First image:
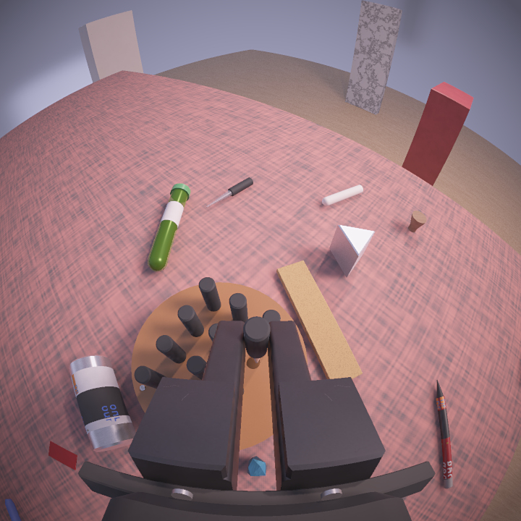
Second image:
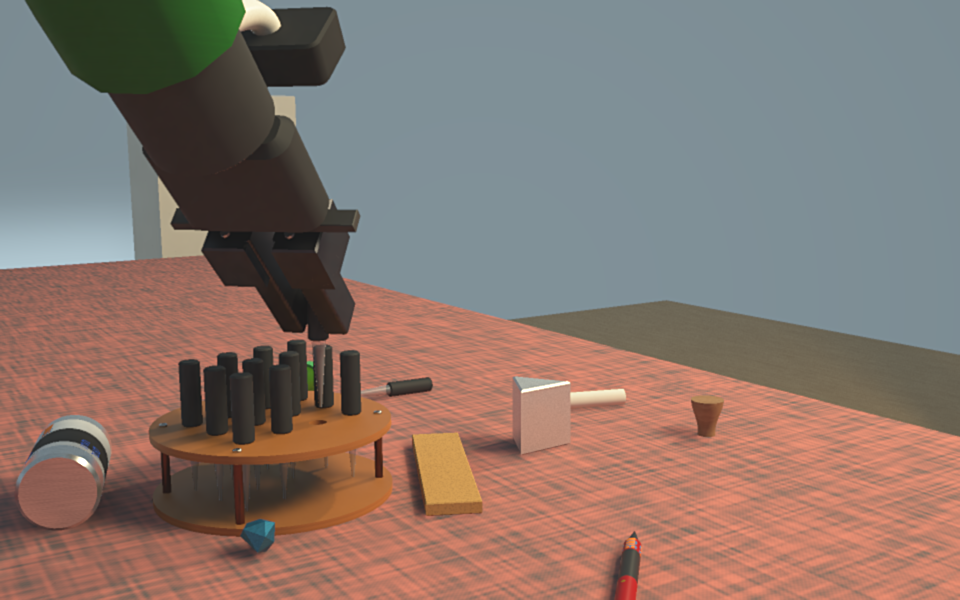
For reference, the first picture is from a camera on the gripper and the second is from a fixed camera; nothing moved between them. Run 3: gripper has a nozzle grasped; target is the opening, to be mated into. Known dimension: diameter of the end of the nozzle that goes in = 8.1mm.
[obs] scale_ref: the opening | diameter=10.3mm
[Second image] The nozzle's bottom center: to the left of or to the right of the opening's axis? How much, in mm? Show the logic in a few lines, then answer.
Bottom at (320, 406), opening at (317, 422)
Gap along the axis ≈ 9.9 mm
Pushed straight in, it lands at (321, 423)
Its miss has a component of 3.2 px to the right
Scale that way ≈ 1.76 px/mm
Offset = 3.2 / 1.76 = 1.8 mm
Answer: 1.8 mm right
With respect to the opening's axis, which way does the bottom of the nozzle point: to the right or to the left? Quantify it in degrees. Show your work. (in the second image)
Bottom at (320, 406)
30 mm back along its center line: (318, 355)
If it were straight, that would be at (318, 355)
The difference has a component of 0.0 px to the left
At about 1.78 px/mm, that's 0.0 / 1.78 = 0.0 mm
Its top leans asin(0.0 / 30) = 0° that way
Answer: 0°
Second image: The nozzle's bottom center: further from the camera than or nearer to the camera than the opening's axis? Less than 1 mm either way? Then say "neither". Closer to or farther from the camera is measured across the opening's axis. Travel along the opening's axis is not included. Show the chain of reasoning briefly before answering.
Bottom at (320, 406), opening at (317, 422)
Gap along the axis ≈ 9.9 mm
Pushed straight in, it lands at (321, 423)
Its miss has a component of 1.3 px nearer to the camera
Scale that way ≈ 0.47 px/mm
Offset = 1.3 / 0.47 = 2.8 mm
Answer: nearer
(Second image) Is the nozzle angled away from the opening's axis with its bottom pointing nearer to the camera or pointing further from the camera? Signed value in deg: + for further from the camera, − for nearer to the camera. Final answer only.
0
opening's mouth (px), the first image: (253, 362)
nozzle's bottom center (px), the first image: (256, 362)
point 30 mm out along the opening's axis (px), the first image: (252, 353)
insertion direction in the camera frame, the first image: [0.00, 0.58, 0.82]
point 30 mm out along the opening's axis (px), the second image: (316, 371)
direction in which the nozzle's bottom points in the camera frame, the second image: [0.01, 0.99, 0.16]
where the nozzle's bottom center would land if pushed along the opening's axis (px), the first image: (256, 364)
